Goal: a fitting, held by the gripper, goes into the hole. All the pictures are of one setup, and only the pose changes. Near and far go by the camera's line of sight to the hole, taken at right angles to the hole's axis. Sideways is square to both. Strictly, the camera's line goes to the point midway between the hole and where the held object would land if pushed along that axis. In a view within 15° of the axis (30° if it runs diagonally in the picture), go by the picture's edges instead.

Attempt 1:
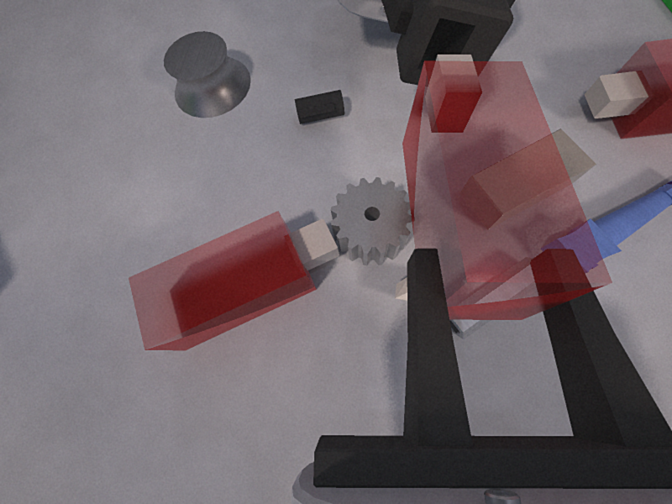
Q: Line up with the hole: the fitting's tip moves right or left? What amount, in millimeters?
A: Right, 2 mm

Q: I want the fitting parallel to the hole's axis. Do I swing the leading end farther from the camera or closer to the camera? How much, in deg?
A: 0°

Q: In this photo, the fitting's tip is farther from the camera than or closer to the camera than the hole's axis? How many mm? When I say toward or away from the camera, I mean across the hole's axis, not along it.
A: Farther, 2 mm

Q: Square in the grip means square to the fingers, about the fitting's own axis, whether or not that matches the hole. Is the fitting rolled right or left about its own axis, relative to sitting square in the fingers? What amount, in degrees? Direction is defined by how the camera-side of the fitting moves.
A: 0°

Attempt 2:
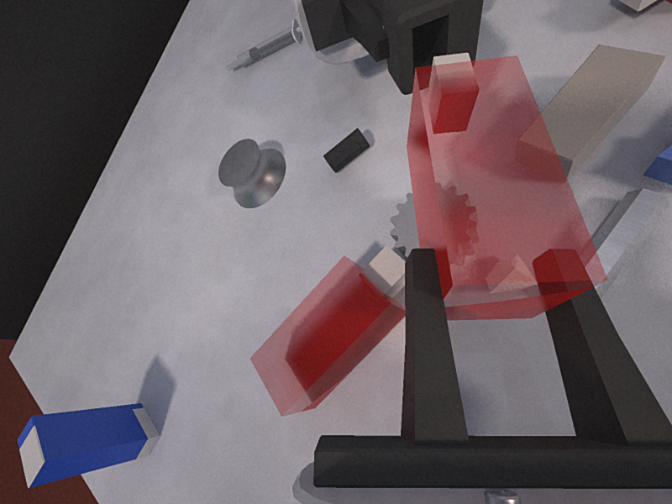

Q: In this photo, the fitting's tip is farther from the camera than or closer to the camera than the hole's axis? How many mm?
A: Farther, 3 mm

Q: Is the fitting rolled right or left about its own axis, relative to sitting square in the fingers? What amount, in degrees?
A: Left, 7°

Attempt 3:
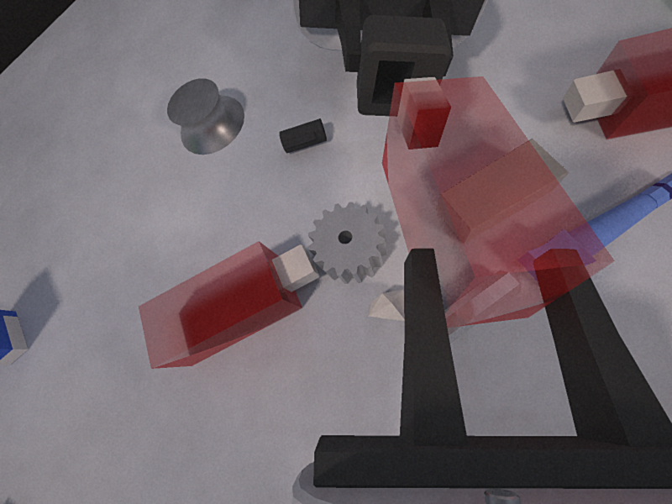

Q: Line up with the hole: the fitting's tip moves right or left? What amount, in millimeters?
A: Left, 8 mm

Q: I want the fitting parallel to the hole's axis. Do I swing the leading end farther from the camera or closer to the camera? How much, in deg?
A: Closer, 4°

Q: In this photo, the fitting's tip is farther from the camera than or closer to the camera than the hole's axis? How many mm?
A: Farther, 3 mm

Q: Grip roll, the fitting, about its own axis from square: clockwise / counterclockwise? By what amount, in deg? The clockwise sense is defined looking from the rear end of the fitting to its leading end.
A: 0°

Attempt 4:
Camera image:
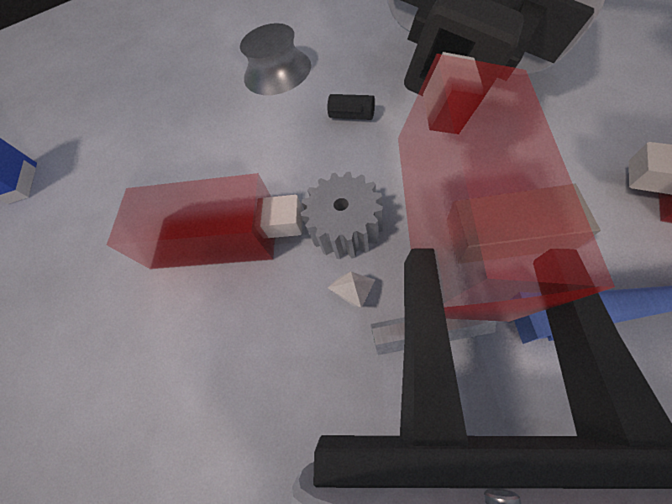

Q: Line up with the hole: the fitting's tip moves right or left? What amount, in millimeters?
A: Left, 3 mm

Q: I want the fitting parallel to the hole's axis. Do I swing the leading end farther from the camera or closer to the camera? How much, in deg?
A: Farther, 1°

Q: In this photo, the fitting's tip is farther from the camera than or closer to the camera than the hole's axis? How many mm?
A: Farther, 1 mm

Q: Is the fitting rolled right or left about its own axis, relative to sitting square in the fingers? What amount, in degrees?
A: Right, 9°

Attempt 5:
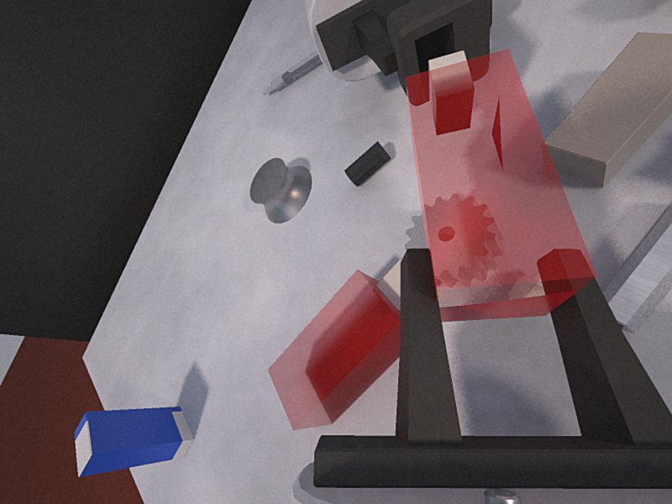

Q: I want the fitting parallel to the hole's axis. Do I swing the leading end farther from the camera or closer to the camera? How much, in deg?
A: Farther, 3°

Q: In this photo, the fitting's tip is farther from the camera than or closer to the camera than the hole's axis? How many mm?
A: Farther, 3 mm

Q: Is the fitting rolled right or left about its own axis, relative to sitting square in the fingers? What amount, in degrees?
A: Left, 17°

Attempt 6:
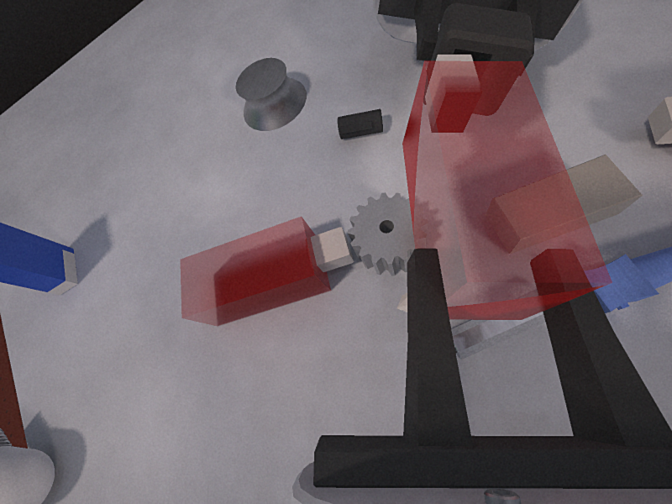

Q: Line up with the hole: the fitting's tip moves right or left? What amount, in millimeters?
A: Right, 6 mm

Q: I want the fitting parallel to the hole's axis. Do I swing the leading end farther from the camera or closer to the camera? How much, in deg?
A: Farther, 4°

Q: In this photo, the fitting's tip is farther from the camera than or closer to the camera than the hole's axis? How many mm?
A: Closer, 7 mm

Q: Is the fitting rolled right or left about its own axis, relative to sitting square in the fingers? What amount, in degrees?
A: 0°

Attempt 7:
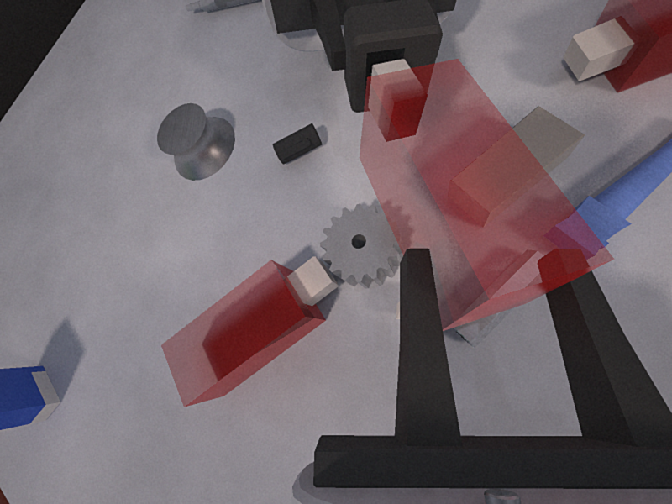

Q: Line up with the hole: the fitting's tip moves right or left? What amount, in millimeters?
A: 0 mm

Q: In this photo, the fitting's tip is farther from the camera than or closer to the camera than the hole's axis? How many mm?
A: Closer, 2 mm

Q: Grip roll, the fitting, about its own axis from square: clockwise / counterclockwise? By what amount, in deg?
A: 0°

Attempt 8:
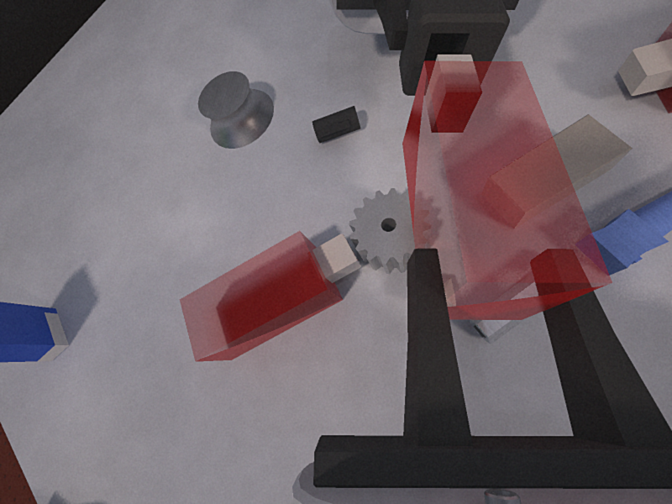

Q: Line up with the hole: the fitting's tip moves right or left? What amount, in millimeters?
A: 0 mm

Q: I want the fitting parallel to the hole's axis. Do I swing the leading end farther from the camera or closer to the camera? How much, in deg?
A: 0°

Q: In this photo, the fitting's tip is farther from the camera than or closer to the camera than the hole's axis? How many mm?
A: 0 mm

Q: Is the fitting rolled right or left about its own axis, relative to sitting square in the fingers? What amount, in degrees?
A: 0°
